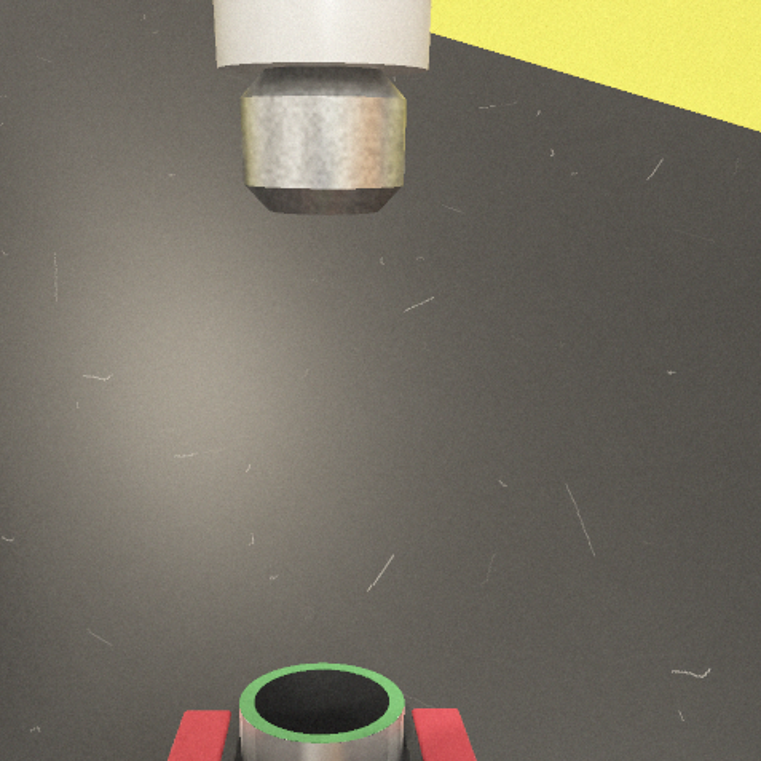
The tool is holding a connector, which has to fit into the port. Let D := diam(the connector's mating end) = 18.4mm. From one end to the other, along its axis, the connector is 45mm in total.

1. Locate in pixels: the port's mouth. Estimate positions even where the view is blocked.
[322, 699]
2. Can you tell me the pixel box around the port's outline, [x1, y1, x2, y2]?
[254, 669, 389, 734]
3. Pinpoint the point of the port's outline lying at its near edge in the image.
[321, 734]
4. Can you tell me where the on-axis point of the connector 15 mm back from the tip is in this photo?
[323, 59]
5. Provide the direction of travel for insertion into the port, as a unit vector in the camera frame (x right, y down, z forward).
[-0.01, 0.94, 0.34]
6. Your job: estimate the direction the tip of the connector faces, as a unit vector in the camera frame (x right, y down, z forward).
[-0.01, 0.88, 0.47]
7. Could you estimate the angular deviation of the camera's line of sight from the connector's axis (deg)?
86°
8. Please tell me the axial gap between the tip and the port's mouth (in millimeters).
62.9 mm
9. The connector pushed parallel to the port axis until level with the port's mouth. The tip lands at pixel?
[325, 690]
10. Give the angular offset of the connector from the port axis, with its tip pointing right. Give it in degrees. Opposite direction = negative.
0
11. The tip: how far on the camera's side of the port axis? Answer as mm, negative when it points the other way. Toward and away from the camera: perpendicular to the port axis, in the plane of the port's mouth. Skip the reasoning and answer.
-2.8
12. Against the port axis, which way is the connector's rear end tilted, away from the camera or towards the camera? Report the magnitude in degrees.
towards, 8°
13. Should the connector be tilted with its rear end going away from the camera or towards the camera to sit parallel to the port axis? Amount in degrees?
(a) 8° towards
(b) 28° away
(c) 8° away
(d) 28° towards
c
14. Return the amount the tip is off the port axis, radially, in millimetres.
2.8 mm
